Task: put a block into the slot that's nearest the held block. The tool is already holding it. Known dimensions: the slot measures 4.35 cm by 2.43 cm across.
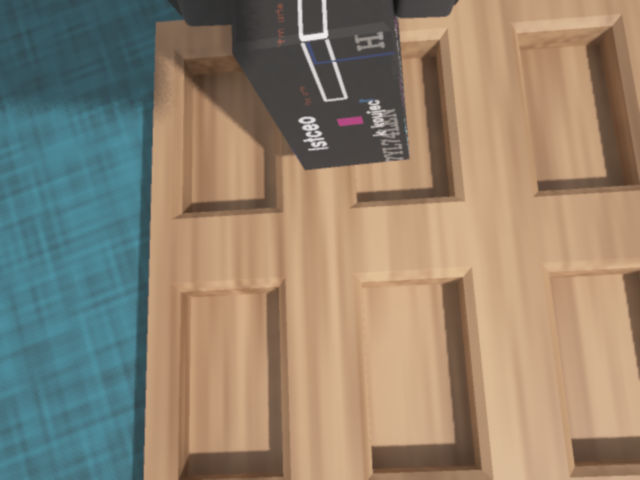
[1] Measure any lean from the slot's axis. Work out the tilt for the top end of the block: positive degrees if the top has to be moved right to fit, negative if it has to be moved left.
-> +6.3°
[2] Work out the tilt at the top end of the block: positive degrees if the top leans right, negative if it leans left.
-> -6.3°
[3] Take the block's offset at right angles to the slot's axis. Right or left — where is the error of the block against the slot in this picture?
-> Left
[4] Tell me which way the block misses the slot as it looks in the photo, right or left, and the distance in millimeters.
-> Left, 11.7 millimeters
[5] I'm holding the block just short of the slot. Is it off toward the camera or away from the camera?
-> It's off away from the camera.
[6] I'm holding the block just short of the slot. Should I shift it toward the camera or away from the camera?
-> I should shift it toward the camera.
